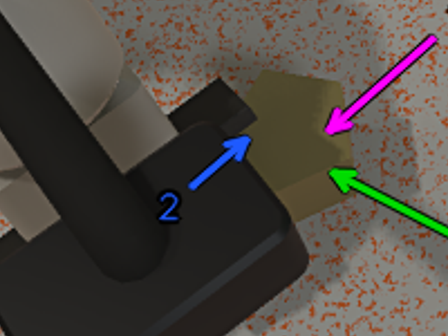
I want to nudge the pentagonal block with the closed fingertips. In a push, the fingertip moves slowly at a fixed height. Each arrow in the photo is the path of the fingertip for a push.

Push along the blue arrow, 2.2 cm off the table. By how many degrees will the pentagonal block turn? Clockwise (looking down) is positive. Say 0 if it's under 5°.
24
